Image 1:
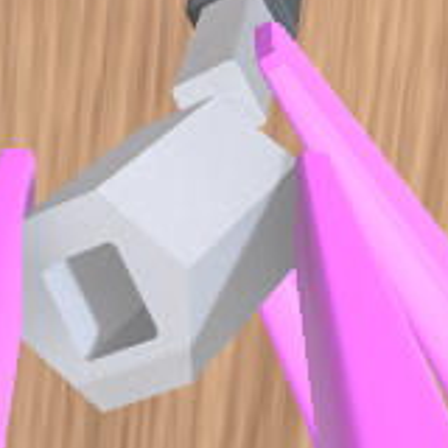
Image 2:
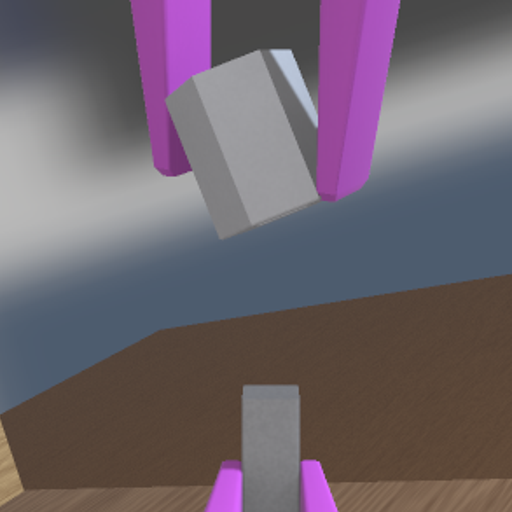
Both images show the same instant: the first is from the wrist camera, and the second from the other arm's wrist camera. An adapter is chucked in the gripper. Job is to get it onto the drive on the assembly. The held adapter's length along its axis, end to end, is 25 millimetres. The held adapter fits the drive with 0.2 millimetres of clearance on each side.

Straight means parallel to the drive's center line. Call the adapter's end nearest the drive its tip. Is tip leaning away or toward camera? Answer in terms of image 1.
toward
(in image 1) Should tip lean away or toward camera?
away
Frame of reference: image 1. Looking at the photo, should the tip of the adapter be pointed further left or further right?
It should be pointed further left.
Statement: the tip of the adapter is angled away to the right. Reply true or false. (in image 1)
true
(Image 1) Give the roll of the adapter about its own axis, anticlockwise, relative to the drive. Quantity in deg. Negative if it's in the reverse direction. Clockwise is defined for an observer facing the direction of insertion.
2
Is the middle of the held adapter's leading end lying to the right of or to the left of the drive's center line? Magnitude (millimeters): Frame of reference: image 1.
2.5 mm right
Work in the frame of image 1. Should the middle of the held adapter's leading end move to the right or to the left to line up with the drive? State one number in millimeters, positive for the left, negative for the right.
2.5
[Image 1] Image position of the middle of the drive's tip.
(218, 105)
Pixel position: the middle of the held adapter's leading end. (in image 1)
(218, 192)
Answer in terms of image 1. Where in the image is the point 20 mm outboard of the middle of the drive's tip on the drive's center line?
(204, 159)
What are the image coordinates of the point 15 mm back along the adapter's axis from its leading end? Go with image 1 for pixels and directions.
(152, 253)
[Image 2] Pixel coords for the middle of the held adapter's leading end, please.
(284, 215)
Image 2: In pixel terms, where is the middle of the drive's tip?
(270, 391)
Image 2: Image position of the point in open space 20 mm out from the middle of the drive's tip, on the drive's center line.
(270, 274)
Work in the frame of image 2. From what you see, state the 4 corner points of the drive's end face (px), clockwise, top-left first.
(243, 384), (298, 384), (299, 399), (241, 399)
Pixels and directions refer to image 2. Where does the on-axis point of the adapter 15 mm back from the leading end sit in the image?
(250, 131)
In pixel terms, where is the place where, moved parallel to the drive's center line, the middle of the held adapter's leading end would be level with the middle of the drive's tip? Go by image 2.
(284, 393)
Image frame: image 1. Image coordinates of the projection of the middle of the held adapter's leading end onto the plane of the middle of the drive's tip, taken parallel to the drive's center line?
(238, 106)
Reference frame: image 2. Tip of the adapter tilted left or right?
Right
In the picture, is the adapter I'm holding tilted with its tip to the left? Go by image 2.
No
